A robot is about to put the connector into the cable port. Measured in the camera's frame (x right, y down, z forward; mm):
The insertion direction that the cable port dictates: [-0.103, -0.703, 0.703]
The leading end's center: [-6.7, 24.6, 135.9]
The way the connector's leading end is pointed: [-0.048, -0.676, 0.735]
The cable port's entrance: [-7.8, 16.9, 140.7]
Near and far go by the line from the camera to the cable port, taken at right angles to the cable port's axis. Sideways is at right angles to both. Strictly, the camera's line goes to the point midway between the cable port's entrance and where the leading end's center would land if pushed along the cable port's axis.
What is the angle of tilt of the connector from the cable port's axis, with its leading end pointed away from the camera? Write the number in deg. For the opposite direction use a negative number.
2
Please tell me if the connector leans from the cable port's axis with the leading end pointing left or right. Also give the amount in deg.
right, 3°
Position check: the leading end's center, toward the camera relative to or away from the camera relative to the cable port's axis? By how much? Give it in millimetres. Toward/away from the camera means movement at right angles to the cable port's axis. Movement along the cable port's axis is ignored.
away, 2 mm
